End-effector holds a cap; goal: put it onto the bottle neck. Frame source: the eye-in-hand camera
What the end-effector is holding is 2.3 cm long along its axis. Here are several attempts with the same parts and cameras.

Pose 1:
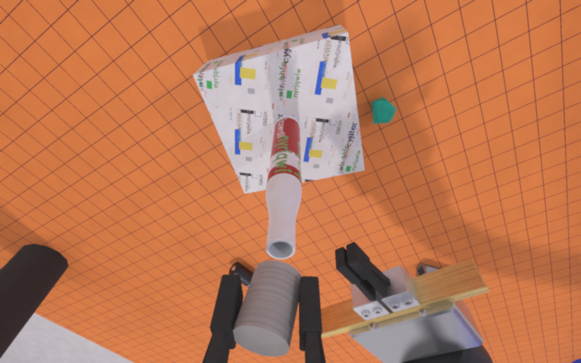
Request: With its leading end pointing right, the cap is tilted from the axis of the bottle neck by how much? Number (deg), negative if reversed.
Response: +11
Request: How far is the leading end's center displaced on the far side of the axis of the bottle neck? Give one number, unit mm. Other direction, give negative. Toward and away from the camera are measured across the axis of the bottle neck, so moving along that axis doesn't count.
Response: -0.1
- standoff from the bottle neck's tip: 12.2 mm

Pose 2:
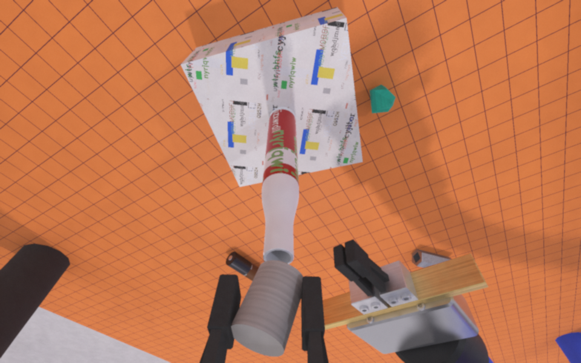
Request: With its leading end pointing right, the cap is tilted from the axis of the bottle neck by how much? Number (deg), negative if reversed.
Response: +19
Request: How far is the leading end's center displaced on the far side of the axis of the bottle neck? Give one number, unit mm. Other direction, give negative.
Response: 0.0
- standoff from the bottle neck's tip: 7.6 mm

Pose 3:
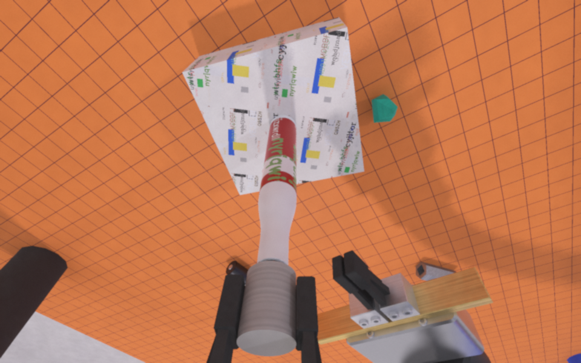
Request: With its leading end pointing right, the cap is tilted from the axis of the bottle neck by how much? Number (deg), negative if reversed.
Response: 0
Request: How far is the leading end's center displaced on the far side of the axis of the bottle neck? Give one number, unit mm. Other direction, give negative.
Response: 0.0
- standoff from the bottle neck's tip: 3.1 mm

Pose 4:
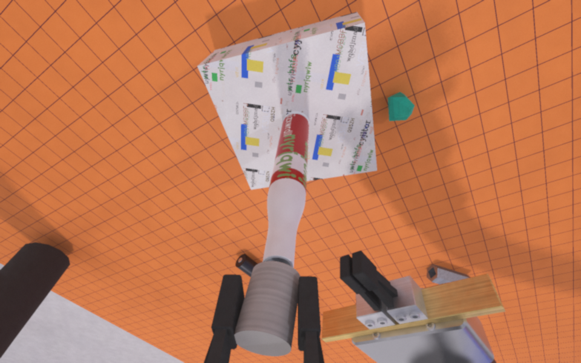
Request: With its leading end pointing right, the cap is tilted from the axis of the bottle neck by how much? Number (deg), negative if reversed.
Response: +4
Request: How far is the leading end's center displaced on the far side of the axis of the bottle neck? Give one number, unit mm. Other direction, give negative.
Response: +0.5
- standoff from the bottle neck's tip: 3.7 mm

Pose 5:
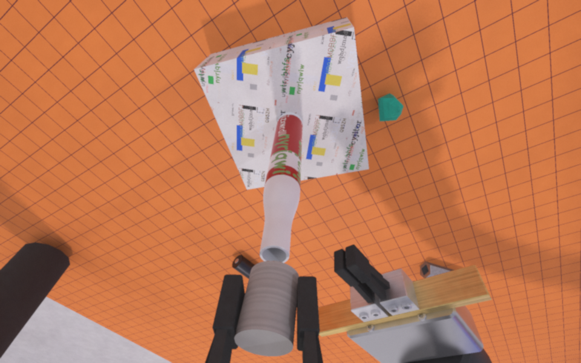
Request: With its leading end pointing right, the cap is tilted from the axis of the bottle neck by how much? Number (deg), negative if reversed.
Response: +3
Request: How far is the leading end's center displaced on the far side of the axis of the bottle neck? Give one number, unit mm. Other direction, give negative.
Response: -1.2
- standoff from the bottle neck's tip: 9.5 mm

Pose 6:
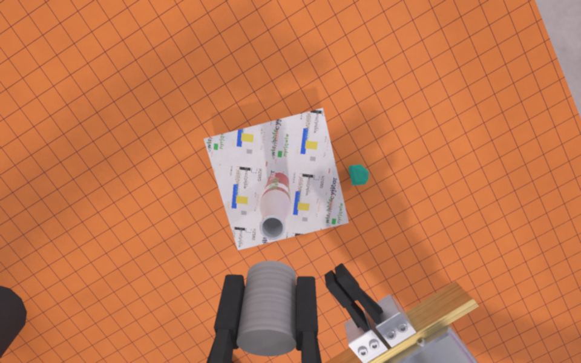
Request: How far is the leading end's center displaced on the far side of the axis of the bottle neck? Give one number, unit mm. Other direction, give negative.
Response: +7.6
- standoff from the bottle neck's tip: 28.8 mm

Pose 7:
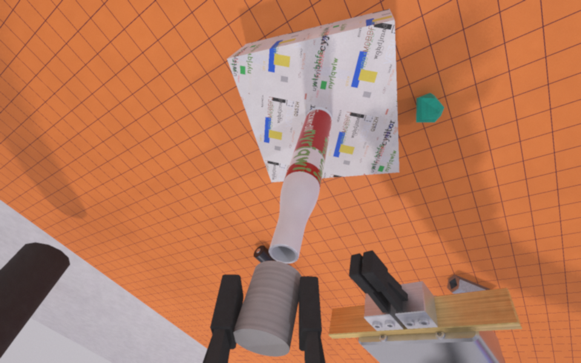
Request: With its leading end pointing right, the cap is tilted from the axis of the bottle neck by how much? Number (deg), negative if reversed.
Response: 0
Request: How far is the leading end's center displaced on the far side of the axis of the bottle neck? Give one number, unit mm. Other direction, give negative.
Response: +0.9
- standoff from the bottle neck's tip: 8.6 mm

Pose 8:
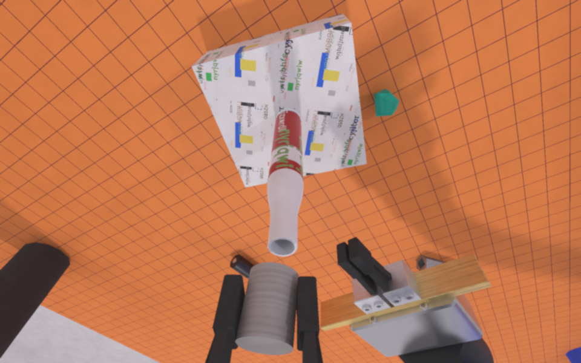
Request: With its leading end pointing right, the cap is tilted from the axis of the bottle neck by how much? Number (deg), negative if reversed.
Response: +4
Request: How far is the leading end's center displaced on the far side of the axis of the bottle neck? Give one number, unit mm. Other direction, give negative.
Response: +0.6
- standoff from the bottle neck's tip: 11.9 mm
